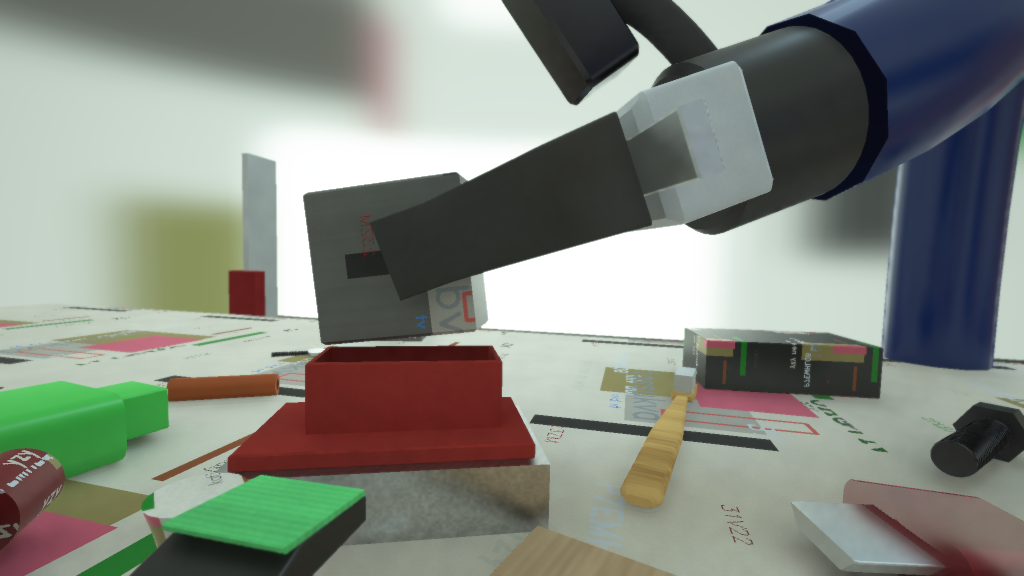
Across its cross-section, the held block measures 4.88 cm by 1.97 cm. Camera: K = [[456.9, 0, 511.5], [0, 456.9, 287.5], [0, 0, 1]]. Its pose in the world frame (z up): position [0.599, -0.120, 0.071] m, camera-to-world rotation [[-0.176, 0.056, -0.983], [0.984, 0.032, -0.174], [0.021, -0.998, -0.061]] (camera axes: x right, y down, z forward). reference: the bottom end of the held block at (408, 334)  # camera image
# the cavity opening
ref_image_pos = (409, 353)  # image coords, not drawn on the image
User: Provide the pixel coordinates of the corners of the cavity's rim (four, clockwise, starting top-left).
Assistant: (313, 362), (331, 347), (488, 346), (496, 359)
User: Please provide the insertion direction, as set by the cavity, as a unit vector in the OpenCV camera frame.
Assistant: [-0.02, 1.00, 0.06]
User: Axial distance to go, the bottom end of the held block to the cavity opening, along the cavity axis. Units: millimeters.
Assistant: 4.9 mm
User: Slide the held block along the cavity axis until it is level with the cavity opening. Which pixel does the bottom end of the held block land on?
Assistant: (408, 349)
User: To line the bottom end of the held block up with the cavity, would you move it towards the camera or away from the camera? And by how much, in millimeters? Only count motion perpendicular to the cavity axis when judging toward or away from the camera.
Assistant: 6.3 mm towards
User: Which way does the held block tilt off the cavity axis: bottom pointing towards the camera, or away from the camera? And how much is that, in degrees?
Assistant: 3 degrees towards
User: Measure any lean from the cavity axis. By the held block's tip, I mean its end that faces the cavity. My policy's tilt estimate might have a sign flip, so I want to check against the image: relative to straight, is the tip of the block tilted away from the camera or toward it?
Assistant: The tip is tilted toward the camera.
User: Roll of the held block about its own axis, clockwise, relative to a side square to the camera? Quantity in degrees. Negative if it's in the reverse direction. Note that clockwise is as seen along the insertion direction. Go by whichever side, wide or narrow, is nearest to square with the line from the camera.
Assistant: 21
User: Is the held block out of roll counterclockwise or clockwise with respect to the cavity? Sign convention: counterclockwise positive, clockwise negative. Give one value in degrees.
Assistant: -17
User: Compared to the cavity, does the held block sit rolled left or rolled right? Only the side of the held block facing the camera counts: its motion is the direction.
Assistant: left
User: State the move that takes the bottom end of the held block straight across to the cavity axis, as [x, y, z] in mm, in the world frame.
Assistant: [5.7, 2.8, 0.0]
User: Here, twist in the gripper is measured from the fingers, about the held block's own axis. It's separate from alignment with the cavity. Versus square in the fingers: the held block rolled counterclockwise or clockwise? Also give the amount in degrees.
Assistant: 16 degrees clockwise
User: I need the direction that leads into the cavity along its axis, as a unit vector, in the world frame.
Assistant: [0.00, 0.00, -1.00]
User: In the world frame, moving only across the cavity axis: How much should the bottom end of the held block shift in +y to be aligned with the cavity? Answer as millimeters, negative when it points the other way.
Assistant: 2.8
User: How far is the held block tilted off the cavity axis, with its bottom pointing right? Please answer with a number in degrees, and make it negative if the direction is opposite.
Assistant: 7
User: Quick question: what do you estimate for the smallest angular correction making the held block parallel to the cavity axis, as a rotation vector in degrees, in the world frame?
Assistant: [-7, 0, 0]
